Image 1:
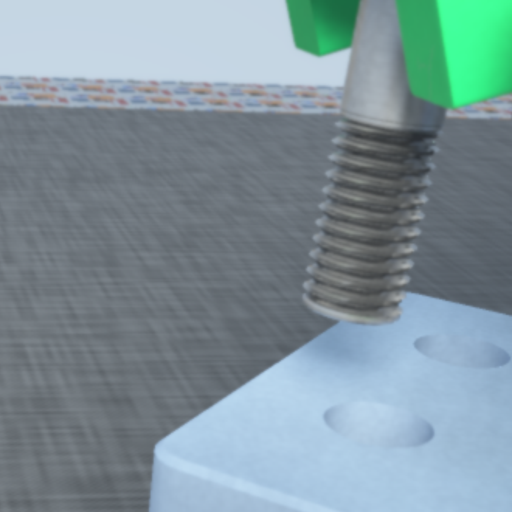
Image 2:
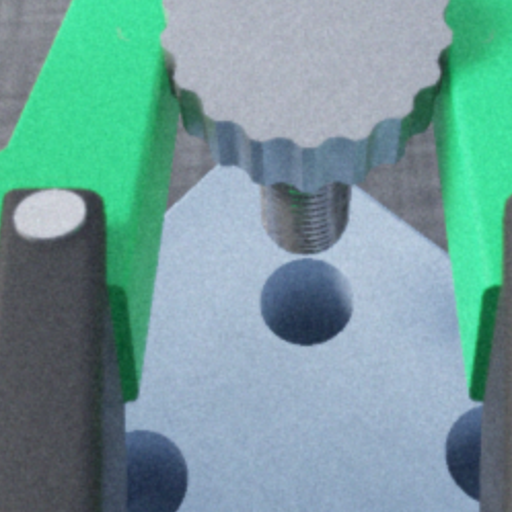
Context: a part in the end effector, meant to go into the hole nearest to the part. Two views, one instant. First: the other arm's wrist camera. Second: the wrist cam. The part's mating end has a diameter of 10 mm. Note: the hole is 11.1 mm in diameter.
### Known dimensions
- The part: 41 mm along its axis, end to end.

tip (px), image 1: (350, 310)
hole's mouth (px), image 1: (378, 424)
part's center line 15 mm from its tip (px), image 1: (381, 160)
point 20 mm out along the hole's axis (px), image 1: (408, 235)
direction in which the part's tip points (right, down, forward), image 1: [-0.13, 0.94, 0.31]
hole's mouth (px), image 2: (307, 301)
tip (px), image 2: (305, 216)
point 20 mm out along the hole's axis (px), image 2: (302, 221)
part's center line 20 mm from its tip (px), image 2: (305, 133)
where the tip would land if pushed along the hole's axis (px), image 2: (308, 264)
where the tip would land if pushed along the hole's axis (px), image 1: (333, 423)

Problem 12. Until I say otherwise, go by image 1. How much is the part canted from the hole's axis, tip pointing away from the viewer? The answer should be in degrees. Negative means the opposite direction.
-3

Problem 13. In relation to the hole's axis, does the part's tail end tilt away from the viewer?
yes

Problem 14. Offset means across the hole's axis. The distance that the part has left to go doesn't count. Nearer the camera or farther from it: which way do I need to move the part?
Farther from it.

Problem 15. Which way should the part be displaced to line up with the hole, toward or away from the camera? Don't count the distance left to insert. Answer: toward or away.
away

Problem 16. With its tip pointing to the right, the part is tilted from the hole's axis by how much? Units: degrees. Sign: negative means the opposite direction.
-3

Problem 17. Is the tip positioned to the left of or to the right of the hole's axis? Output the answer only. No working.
left

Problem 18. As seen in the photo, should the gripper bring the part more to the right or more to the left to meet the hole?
It should bring it more to the right.

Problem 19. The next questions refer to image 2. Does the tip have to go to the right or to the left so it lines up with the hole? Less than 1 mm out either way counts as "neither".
neither

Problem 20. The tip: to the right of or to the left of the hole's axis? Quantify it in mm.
0.4 mm right
